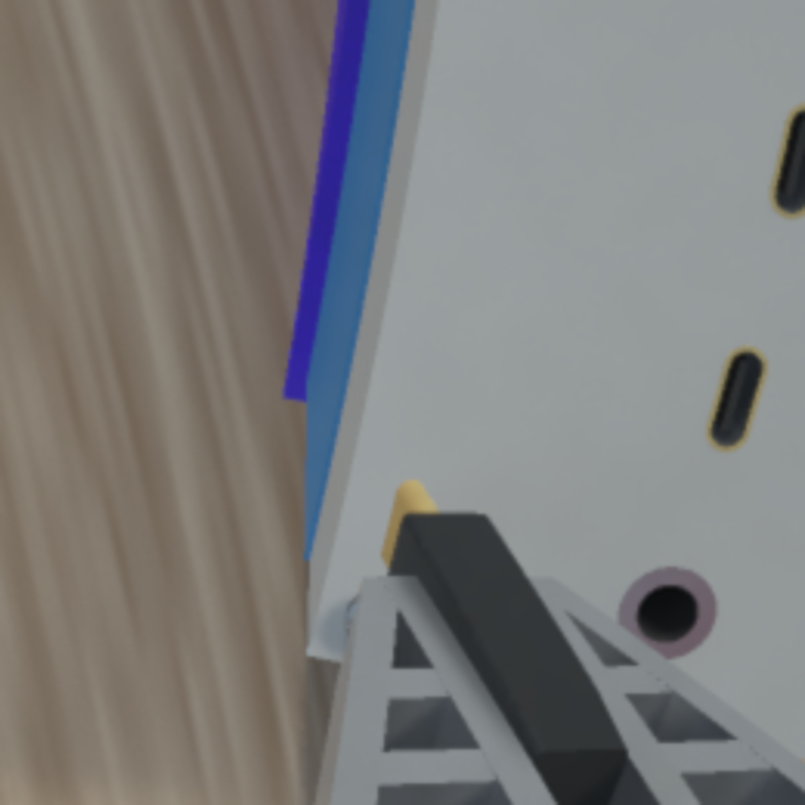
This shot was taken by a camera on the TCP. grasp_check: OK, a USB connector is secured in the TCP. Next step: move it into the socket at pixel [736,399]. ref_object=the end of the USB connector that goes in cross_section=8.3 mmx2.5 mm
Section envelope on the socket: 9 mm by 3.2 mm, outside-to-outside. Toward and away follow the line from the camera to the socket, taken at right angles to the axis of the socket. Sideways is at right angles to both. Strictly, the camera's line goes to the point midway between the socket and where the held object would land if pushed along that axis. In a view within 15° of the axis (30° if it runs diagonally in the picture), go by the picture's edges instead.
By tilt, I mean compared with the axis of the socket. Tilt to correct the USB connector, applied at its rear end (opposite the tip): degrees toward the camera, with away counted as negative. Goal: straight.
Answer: 13.6°
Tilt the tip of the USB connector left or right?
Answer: Right
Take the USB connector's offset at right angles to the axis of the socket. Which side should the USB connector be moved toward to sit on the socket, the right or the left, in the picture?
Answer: right
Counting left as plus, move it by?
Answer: -31.4 mm
